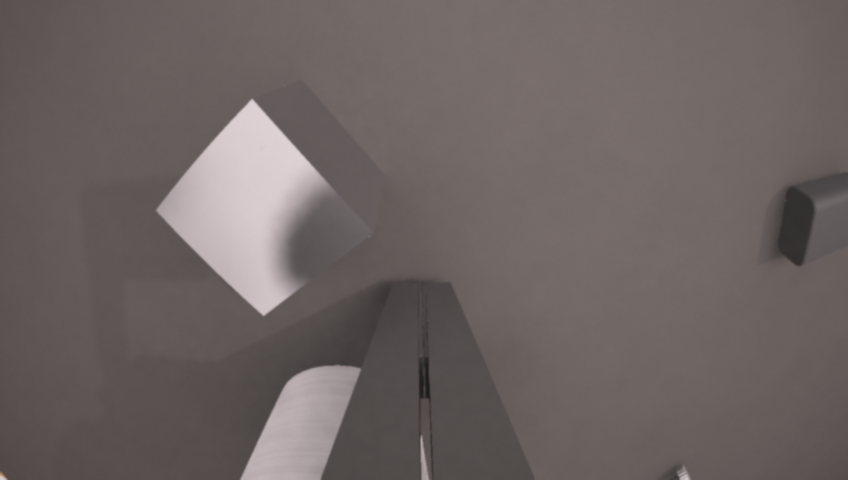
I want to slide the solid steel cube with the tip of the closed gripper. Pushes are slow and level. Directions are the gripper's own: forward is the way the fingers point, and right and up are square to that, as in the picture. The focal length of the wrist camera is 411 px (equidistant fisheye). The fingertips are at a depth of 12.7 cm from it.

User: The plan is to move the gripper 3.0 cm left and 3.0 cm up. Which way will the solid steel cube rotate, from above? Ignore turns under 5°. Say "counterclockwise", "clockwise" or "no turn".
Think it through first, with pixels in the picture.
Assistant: The push goes from [422, 302] to [313, 217].
In the picture, it goes mostly left.
The center of mass is at [279, 189]. Projected to the push's height, it's at [293, 173].
The push's line passes below the center of mass.
Pushing left, below the center of mass, turns it clockwise.
Answer: clockwise
